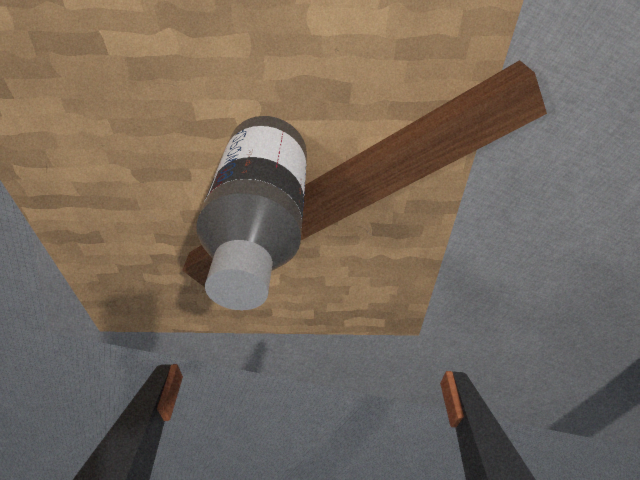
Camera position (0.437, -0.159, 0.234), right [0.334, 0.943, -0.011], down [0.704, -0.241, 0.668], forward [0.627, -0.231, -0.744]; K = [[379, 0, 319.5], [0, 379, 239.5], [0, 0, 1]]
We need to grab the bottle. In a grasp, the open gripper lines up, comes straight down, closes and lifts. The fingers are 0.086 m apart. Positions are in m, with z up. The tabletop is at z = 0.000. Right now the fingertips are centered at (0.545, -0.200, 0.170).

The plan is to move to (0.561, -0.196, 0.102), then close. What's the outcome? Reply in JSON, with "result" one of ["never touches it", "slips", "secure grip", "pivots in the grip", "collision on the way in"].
{"result": "collision on the way in"}

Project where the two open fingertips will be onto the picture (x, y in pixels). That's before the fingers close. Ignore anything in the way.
(247, 254) and (423, 259)

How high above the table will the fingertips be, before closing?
0.102 m
